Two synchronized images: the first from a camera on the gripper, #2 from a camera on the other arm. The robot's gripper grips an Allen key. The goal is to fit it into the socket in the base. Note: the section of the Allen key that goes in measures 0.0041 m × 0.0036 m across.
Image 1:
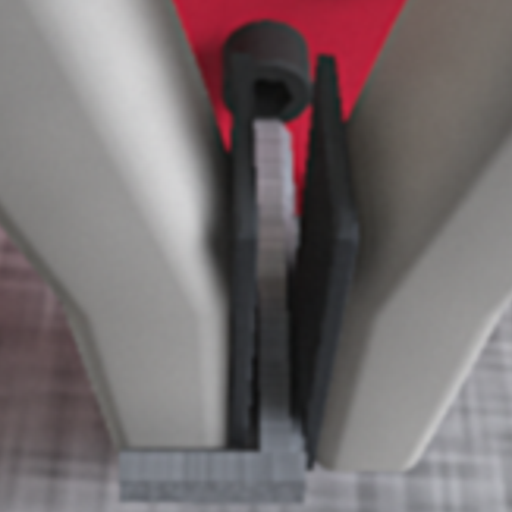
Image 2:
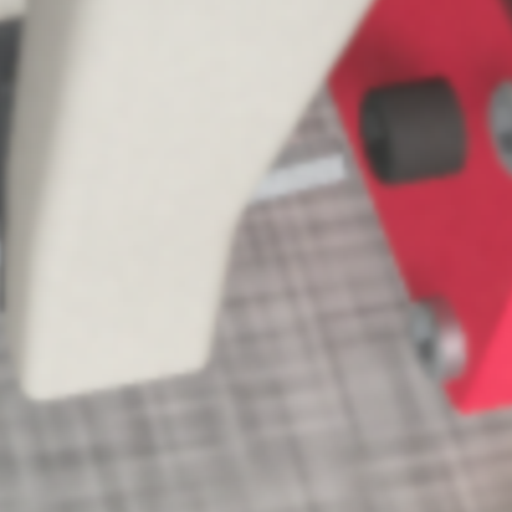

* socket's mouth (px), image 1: (267,97)
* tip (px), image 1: (266,131)
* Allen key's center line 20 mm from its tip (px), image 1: (271,340)
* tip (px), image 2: (340,157)
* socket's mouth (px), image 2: (374,138)
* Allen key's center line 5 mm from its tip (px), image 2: (278,173)
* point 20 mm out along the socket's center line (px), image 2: (122,183)
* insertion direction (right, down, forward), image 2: [0.98, -0.18, 0.09]
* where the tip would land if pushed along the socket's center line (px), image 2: (370,152)
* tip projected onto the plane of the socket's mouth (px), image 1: (265,113)
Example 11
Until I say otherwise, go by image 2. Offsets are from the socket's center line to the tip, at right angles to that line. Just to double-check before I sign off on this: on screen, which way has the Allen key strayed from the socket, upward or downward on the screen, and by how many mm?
Downward, 1 mm
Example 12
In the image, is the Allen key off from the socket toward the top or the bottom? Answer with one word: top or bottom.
bottom
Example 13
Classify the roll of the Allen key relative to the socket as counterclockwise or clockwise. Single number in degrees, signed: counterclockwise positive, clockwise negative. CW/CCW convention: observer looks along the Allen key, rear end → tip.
5
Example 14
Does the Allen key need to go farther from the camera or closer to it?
Closer to the camera, by 2 mm.
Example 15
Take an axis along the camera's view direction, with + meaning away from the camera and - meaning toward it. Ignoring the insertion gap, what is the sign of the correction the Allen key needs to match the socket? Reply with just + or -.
-
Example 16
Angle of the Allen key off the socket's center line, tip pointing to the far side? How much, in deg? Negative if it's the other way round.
-6
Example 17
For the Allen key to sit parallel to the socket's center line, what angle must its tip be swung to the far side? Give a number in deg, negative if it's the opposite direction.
6
